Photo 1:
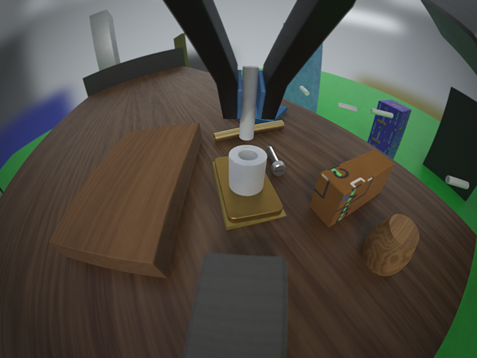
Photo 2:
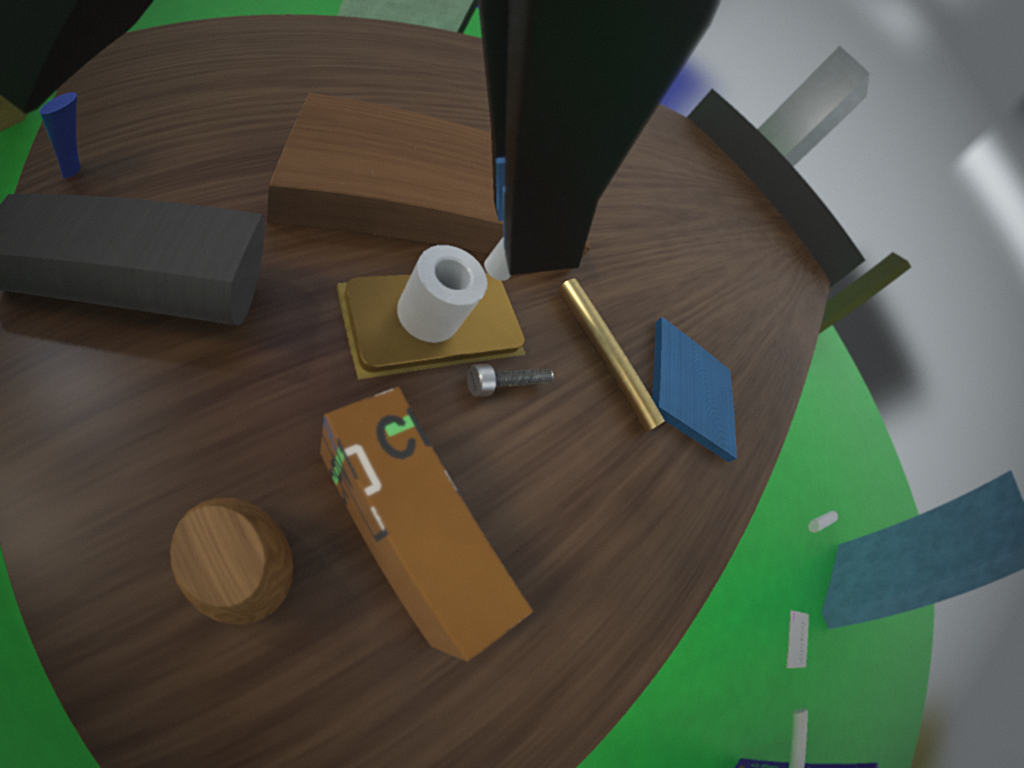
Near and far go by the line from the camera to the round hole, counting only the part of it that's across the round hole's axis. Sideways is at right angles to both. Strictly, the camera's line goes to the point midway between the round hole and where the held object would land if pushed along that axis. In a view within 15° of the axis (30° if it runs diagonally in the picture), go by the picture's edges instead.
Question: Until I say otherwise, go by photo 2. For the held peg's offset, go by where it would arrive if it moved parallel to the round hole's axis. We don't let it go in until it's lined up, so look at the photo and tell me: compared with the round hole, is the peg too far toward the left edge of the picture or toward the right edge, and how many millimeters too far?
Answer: Toward the right edge, 10.8 mm

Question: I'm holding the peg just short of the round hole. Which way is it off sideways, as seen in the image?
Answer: Right.

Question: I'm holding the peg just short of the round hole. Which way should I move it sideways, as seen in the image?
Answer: Left.

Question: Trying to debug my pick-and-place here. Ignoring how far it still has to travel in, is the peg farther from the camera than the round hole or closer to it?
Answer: Farther

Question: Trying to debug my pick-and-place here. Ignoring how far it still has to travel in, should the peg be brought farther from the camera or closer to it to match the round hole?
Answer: Closer
